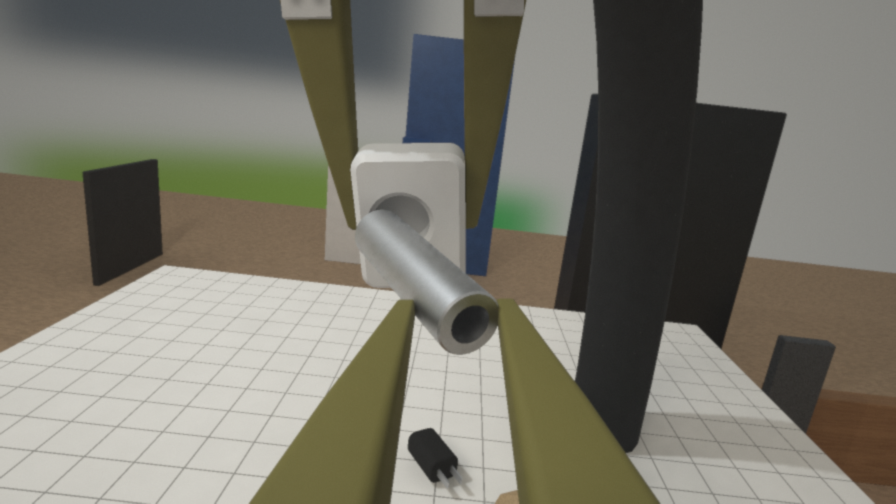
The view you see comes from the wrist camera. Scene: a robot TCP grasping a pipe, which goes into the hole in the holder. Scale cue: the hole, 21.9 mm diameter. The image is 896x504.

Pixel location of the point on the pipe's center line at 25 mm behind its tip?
(404, 259)

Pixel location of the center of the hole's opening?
(400, 224)

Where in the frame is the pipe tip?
(379, 234)

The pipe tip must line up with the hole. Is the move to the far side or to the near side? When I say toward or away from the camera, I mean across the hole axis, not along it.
Near side

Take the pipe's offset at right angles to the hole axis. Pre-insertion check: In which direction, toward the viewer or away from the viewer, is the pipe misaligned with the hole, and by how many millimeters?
Away from the viewer, 3.8 mm

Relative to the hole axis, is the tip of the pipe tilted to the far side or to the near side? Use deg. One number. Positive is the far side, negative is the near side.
11

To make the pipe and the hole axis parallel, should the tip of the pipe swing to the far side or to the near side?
Near side

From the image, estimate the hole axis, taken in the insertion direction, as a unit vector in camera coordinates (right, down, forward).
[0.01, -0.46, 0.89]

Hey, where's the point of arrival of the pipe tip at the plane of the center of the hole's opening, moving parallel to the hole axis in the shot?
(381, 227)

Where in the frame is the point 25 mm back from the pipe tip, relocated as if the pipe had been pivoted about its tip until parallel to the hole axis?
(369, 265)

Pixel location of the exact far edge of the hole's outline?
(394, 248)

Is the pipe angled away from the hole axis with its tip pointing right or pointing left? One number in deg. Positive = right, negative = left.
-26

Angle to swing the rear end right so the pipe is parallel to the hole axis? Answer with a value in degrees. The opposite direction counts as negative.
-26
